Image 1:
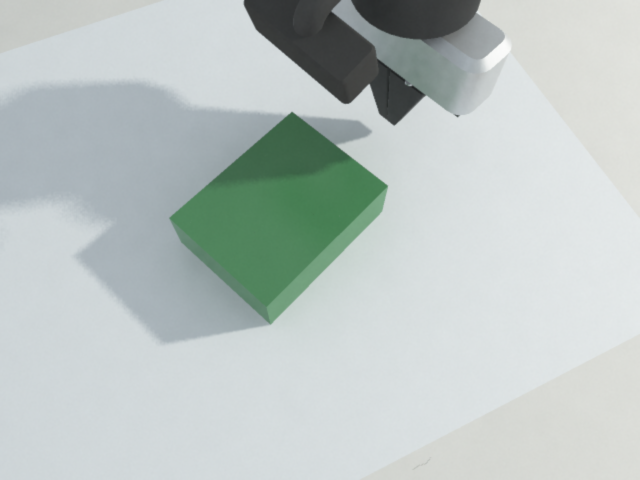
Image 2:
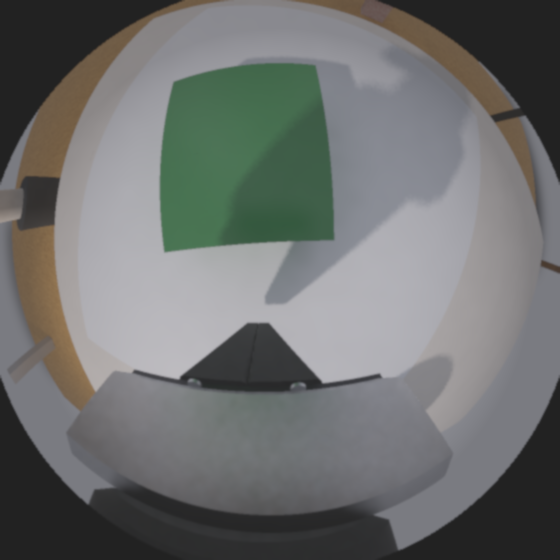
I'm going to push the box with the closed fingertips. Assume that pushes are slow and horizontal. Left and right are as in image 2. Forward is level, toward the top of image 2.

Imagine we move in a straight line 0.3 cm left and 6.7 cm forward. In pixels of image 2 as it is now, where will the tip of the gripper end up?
(249, 215)

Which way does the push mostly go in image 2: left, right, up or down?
up

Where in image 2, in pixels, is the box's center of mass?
(244, 147)

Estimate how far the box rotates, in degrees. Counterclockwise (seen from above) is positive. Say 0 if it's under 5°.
0
